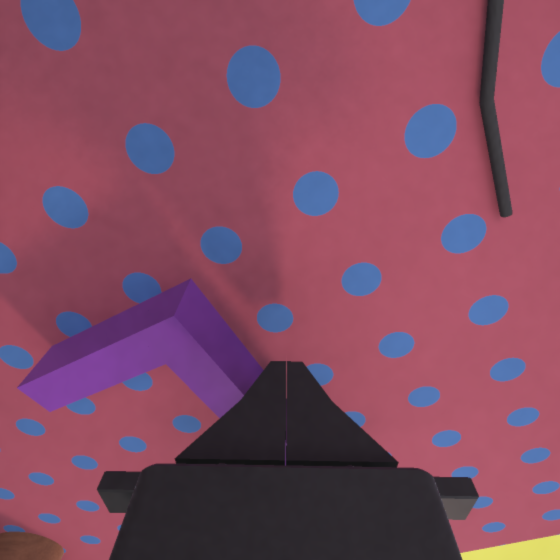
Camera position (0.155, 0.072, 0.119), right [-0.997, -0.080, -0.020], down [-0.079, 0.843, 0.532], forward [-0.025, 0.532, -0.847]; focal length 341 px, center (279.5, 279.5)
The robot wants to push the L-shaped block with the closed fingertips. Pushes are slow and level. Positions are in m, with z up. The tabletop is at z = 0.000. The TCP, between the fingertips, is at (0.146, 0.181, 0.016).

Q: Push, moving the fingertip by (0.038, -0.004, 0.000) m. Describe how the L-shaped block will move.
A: It slides, and turns counterclockwise by about 10° (seen from above).

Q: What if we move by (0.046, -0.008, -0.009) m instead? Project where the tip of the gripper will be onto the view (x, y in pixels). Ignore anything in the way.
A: (182, 332)

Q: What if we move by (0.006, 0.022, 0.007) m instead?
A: (268, 414)
